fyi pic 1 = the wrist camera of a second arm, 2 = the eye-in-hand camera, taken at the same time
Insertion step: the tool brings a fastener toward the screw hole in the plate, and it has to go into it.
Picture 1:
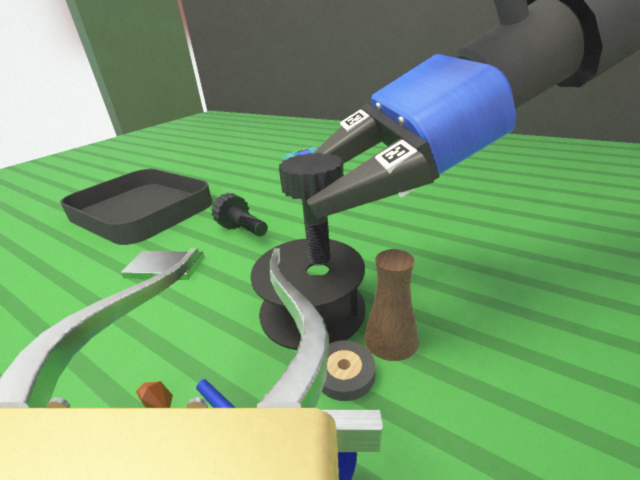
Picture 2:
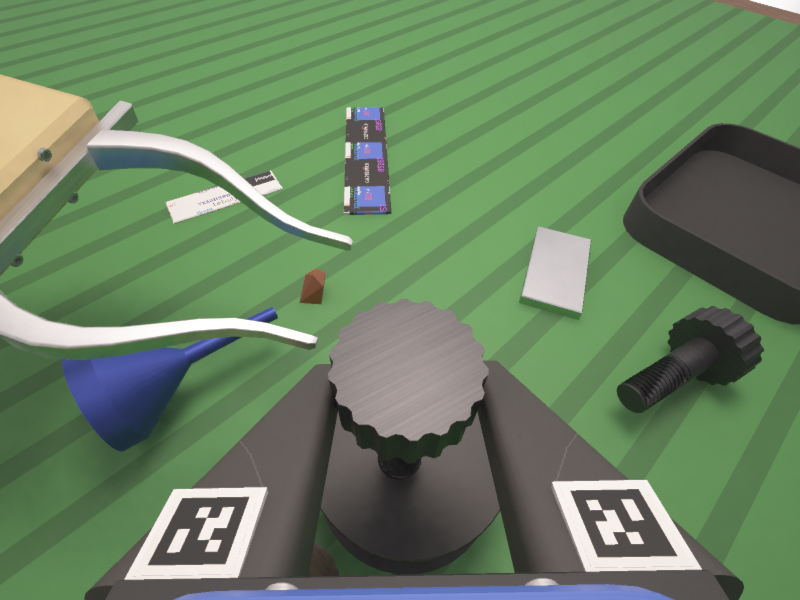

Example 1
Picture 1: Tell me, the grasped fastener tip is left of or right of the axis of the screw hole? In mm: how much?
2.1 mm right

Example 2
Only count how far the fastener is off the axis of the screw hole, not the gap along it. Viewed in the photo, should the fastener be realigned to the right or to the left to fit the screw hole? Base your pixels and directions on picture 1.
Left

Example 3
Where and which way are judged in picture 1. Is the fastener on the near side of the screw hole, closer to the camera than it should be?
No

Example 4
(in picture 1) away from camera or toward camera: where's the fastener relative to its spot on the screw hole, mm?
away from camera, 0.8 mm

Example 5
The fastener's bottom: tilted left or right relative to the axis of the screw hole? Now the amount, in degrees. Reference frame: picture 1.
0°

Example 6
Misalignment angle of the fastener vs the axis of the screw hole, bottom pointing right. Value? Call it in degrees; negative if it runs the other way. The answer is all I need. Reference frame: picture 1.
0
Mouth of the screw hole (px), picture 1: (317,268)
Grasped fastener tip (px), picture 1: (319,259)
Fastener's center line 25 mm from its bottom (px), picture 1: (316,228)
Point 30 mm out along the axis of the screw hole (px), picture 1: (314,232)
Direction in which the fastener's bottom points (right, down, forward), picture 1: [0.08, 0.85, 0.52]
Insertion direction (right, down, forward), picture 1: [0.08, 0.85, 0.52]
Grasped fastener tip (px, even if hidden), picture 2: (400,456)
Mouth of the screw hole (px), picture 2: (398,457)
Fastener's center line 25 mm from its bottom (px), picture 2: (402,431)
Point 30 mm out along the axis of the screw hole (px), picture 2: (401,427)
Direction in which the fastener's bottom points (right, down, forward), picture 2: [-0.03, 0.61, 0.79]
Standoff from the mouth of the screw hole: 7.4 mm
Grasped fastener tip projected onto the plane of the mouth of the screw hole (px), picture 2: (400,463)
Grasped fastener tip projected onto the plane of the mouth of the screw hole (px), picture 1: (320,268)
